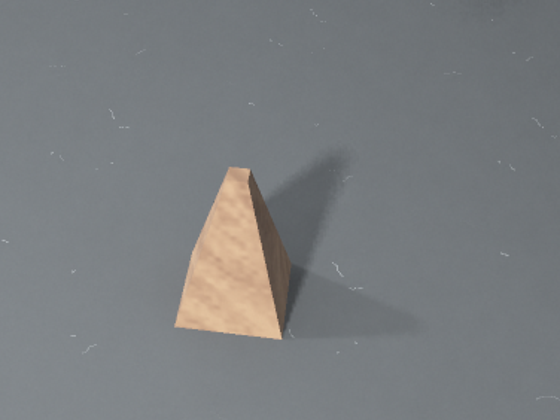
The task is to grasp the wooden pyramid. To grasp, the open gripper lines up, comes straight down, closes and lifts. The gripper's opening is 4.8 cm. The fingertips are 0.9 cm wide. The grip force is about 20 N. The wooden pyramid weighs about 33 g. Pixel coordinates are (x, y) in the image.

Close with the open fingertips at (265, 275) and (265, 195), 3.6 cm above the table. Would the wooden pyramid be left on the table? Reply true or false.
false
